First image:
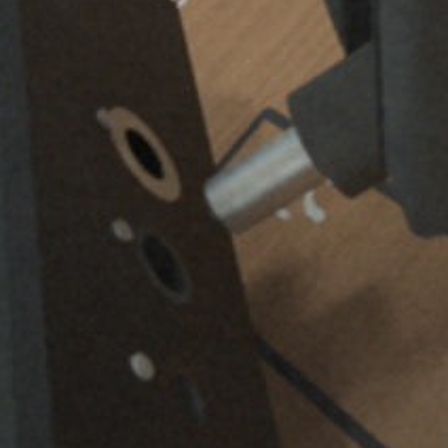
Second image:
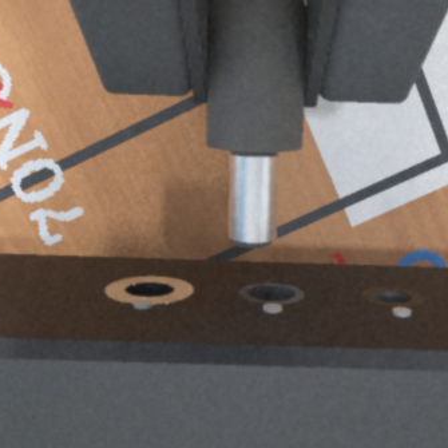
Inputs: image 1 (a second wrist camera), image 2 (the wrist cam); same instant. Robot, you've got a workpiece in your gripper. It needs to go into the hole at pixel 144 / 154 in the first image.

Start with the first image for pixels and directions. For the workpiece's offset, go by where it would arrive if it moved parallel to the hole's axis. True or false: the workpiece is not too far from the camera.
True
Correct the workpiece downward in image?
No
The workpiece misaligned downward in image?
Yes
